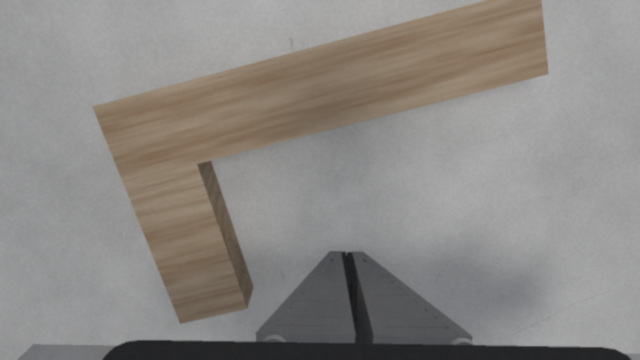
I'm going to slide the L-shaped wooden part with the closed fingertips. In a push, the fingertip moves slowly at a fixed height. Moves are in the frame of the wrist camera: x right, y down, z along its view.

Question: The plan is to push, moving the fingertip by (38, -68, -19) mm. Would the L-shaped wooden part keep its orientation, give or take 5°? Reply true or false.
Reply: false
